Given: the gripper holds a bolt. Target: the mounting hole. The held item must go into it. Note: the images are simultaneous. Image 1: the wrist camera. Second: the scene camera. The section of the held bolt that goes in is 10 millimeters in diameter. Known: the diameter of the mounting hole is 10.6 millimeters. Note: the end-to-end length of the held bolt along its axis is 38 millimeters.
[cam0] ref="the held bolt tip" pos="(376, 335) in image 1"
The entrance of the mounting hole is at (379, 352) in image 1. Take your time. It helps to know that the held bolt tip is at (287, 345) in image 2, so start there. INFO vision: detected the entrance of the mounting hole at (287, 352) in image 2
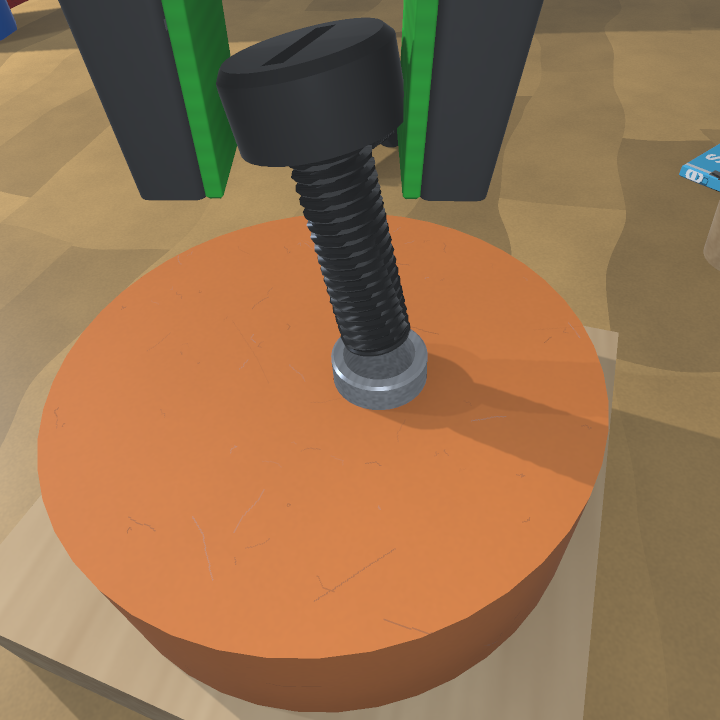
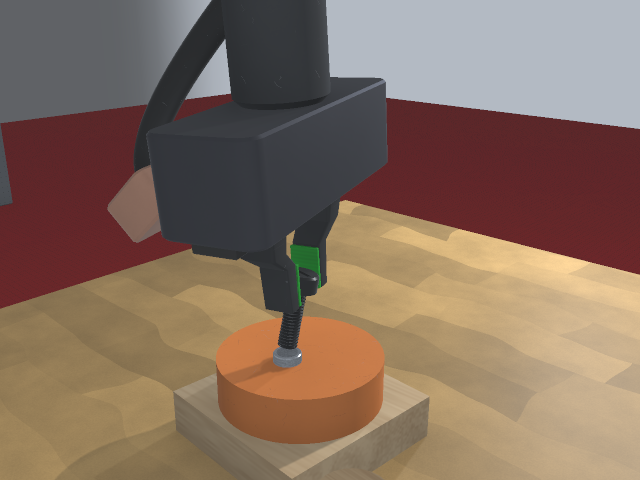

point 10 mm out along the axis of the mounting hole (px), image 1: (376, 300)
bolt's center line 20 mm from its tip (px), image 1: (343, 207)
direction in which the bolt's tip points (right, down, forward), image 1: [0.22, 0.75, 0.62]
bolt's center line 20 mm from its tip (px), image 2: (294, 307)
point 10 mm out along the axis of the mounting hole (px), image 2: (287, 333)
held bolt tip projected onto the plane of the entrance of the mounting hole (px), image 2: (287, 351)
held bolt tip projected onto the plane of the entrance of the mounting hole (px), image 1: (377, 353)

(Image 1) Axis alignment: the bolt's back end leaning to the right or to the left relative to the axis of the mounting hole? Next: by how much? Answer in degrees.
9° left

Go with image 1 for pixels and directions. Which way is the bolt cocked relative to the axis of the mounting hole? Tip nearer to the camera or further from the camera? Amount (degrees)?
7° nearer

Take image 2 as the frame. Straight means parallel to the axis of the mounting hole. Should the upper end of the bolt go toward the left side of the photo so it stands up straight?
Yes
